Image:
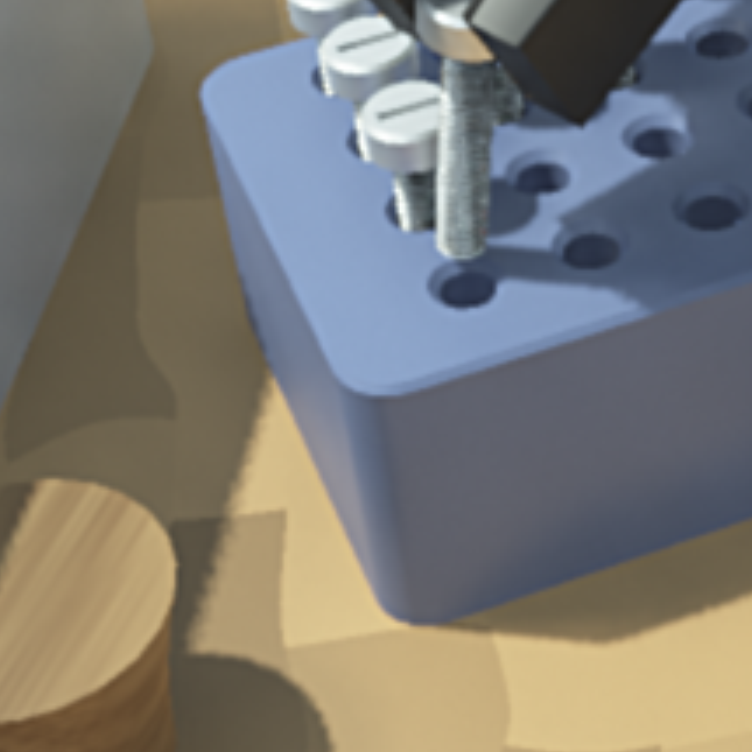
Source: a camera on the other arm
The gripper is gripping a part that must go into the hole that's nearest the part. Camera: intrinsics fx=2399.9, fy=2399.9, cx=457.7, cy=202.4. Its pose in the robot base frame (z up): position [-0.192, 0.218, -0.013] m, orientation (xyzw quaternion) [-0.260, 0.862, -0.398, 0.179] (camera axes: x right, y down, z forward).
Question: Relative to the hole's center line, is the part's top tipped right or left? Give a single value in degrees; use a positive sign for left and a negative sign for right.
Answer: -7.0
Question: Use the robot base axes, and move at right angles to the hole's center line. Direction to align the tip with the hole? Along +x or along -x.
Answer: -x
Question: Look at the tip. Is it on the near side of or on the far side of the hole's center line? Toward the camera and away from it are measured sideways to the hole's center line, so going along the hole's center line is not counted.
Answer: far side
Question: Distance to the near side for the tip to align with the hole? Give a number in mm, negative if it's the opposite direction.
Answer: 4.2
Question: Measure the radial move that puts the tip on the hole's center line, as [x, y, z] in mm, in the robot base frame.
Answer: [-2.8, 3.1, 0.0]
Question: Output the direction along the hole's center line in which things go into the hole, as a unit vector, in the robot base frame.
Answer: [0.00, 0.00, -1.00]
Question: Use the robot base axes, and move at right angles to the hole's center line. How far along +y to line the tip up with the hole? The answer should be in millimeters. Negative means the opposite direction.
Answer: 3.1
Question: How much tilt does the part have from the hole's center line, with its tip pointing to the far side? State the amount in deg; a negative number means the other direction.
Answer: 6.4
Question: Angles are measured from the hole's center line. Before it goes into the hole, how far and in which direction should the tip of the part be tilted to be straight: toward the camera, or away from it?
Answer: 6.4° toward the camera
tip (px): (461, 242)
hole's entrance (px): (466, 282)
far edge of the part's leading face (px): (459, 224)
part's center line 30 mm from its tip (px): (469, 42)
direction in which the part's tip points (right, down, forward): [-0.03, 0.72, 0.70]
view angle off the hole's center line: 49.8°
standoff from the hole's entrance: 2.5 mm
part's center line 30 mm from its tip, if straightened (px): (432, 26)
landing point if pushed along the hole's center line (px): (463, 259)
